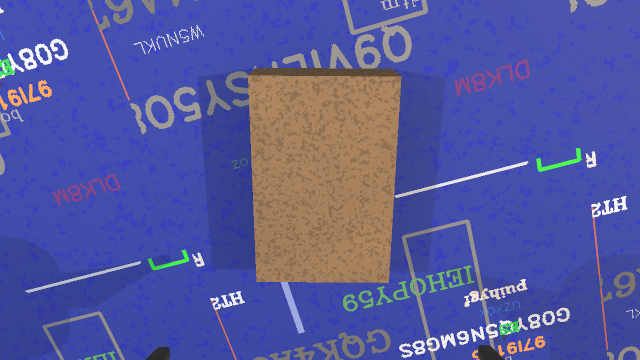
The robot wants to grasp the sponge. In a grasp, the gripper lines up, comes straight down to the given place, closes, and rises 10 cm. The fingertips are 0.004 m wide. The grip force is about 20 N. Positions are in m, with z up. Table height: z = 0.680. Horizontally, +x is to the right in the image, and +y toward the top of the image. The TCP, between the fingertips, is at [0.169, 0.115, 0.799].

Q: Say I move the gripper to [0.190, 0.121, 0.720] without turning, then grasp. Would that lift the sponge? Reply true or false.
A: false
